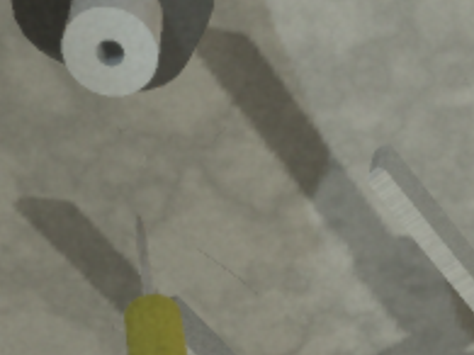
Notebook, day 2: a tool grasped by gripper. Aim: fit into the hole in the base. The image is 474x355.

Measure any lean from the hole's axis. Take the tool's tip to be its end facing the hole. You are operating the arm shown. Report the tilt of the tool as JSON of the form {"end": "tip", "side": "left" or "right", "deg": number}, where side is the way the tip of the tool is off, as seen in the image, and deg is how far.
{"end": "tip", "side": "left", "deg": 8}
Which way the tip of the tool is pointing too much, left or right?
It points too much to the left.
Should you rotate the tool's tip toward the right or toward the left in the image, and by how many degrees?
Toward the right, 8°
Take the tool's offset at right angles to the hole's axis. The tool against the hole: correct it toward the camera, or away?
toward the camera
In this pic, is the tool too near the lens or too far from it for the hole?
Too far
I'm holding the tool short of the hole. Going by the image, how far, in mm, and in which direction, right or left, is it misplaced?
9 mm, right
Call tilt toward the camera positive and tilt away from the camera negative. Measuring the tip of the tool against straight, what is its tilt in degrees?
-4°
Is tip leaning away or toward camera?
away
